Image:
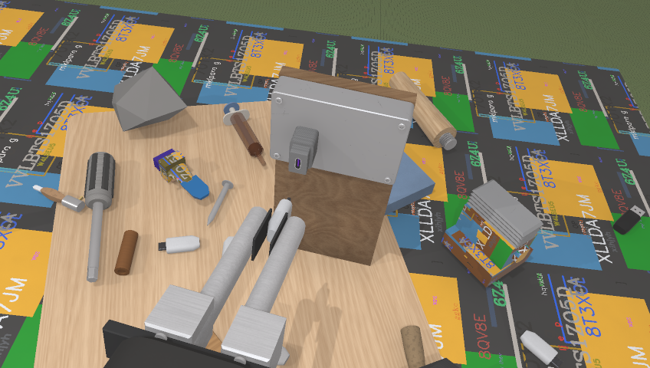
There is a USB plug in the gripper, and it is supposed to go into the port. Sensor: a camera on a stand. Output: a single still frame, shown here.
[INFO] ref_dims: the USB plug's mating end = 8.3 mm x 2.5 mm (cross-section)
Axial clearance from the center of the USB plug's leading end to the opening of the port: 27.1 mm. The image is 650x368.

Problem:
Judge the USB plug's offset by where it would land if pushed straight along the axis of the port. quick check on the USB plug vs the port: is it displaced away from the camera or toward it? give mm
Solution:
away from the camera, 7.4 mm
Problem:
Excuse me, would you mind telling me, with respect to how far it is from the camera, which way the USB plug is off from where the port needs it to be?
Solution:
Too far from the camera
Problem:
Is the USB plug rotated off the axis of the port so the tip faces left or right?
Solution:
right
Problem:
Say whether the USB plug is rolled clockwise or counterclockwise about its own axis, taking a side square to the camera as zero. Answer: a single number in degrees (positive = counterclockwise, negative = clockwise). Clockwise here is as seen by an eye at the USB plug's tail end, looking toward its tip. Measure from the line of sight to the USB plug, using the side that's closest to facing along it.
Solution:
16
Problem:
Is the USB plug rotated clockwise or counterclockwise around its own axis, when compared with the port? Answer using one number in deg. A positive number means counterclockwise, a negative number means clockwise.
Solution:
0
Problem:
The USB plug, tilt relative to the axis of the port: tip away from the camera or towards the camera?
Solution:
away
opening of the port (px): x=297, y=163
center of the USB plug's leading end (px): x=288, y=202
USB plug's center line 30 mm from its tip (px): x=274, y=230
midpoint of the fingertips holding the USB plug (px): x=277, y=220
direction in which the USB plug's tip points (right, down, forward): [0.22, -0.52, 0.83]
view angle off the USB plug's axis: 38°
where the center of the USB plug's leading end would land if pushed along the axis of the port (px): x=299, y=172
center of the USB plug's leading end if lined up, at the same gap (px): x=287, y=193
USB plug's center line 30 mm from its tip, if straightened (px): x=275, y=239
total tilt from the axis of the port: 14°
